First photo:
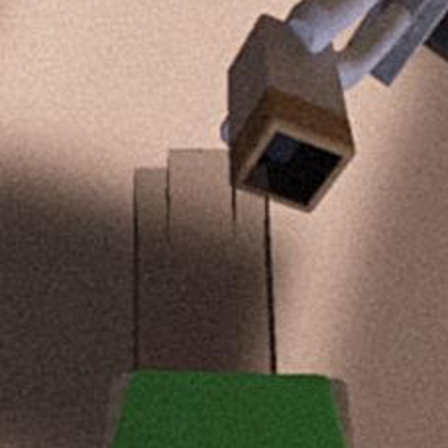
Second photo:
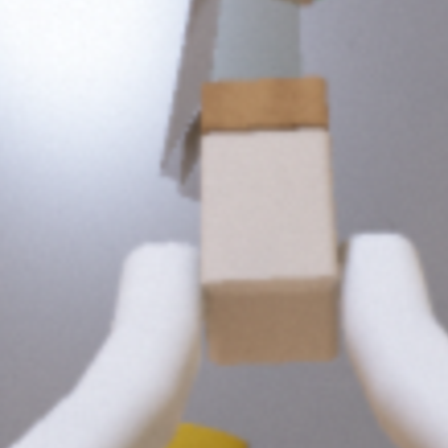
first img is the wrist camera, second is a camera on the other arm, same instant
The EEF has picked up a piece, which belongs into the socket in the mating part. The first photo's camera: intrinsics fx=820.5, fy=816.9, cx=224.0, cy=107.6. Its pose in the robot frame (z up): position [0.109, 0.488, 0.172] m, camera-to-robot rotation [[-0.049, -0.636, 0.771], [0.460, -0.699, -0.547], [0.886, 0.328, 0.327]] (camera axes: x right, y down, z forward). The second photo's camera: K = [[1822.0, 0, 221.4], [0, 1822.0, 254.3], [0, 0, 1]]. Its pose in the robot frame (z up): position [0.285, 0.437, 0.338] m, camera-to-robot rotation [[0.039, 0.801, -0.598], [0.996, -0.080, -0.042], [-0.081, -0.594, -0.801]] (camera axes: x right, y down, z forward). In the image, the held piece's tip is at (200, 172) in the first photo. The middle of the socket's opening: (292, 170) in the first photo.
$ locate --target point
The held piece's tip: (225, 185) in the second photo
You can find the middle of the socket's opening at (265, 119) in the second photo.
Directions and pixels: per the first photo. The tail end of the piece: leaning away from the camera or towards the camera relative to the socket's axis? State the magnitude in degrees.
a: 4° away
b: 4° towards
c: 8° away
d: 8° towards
b

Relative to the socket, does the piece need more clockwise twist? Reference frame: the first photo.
Yes.

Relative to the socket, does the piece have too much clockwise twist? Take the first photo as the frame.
No.

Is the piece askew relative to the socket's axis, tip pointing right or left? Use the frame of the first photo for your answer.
Left

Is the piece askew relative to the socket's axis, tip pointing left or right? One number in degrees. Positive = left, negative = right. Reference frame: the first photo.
2

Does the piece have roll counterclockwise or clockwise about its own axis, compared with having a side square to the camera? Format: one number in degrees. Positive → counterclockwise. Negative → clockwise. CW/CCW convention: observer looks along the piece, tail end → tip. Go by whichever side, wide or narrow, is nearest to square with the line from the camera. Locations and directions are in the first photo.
-1

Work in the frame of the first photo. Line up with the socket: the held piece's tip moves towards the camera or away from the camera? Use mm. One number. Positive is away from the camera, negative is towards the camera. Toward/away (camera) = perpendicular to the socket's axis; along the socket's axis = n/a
1
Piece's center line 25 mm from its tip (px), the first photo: (204, 347)
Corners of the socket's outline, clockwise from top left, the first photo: (277, 134), (339, 157), (305, 204), (245, 182)
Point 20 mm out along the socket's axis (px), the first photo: (308, 309)
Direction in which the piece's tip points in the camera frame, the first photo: [-0.04, -0.54, 0.84]
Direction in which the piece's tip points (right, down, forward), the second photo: [-0.06, 0.77, -0.64]
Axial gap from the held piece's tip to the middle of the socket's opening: 1 mm
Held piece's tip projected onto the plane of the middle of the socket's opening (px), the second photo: (225, 191)
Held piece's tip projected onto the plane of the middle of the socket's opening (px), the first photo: (200, 167)
